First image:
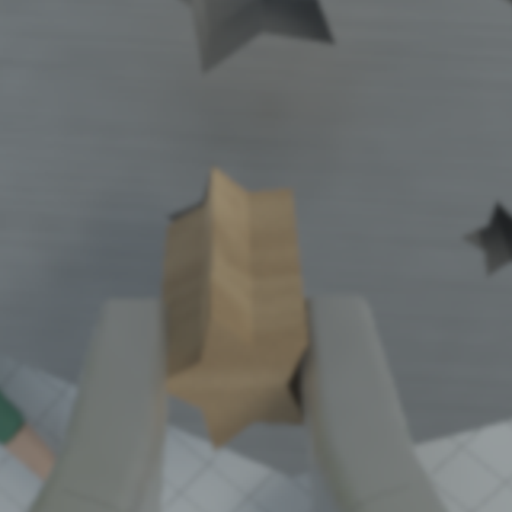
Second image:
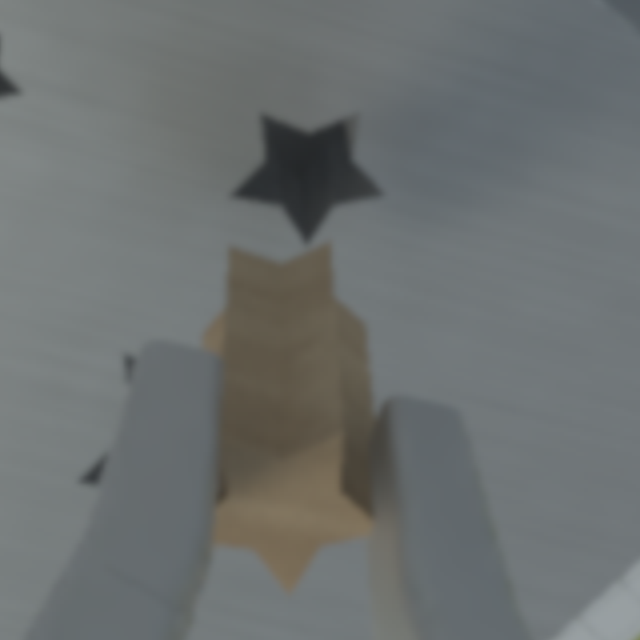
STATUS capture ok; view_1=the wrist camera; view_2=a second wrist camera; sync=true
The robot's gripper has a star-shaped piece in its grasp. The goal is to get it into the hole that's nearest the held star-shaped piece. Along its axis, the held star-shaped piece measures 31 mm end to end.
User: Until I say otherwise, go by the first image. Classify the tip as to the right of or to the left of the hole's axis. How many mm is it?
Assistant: 0.8 mm right

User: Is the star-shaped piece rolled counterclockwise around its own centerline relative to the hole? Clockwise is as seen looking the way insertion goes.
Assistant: yes

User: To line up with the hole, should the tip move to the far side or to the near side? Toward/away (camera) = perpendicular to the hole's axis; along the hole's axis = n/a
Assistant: far side

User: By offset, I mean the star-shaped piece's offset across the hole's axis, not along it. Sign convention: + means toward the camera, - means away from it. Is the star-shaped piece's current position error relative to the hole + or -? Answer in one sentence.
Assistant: The error is +.
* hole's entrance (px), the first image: (230, 221)
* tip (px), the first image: (236, 225)
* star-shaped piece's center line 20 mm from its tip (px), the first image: (237, 322)
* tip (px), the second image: (283, 304)
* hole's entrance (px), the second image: (308, 173)
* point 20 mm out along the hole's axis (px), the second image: (320, 274)
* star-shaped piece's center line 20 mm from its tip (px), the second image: (284, 428)
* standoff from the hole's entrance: 13.8 mm
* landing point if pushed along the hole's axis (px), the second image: (277, 233)
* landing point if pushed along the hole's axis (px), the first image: (239, 170)

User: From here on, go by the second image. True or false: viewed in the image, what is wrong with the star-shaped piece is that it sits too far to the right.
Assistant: False

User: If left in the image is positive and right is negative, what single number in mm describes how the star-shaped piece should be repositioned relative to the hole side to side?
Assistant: -4.1 mm
